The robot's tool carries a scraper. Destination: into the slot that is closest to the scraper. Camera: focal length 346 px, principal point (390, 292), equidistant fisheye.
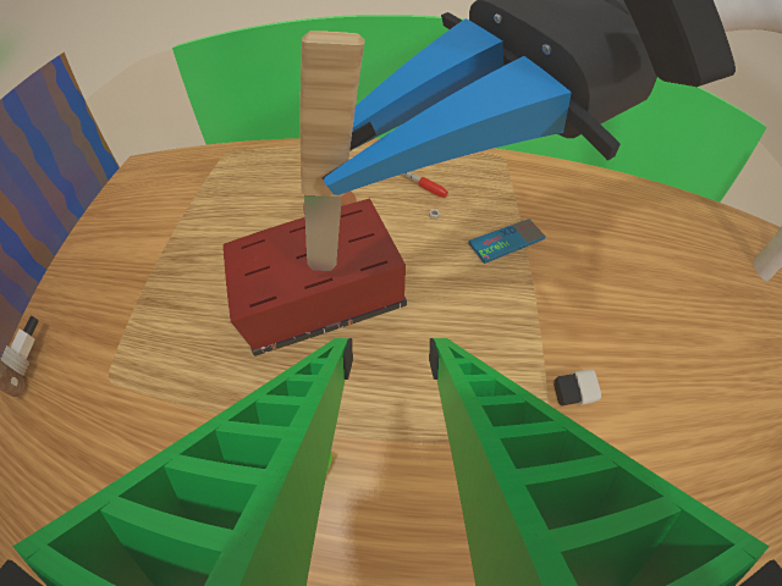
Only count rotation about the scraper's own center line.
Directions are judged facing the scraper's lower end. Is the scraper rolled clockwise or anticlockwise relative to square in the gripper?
Anticlockwise
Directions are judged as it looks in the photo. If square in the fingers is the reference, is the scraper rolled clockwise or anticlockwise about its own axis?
Clockwise
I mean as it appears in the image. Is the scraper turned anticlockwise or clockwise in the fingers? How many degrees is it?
Clockwise, 24°
